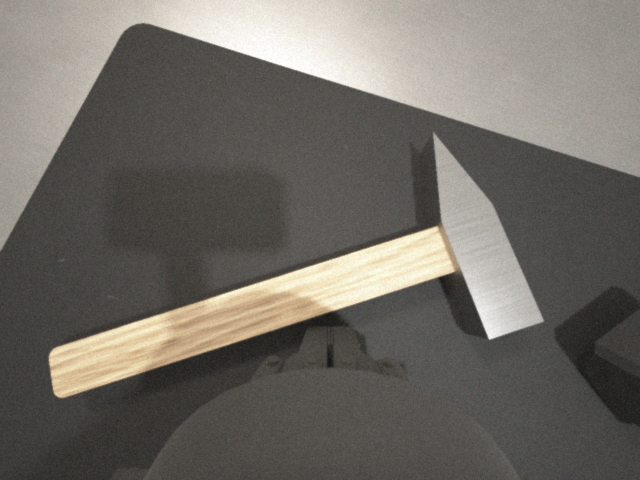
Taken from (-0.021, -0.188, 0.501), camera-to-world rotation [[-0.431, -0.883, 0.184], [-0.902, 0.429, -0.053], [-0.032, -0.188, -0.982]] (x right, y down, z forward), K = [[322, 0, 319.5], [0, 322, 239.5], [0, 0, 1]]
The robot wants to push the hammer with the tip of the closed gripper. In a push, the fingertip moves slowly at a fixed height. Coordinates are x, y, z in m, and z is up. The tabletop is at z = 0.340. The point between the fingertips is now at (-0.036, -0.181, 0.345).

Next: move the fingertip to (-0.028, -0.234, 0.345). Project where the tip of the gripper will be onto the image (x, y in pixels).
(422, 272)

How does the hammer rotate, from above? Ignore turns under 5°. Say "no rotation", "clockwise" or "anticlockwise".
clockwise
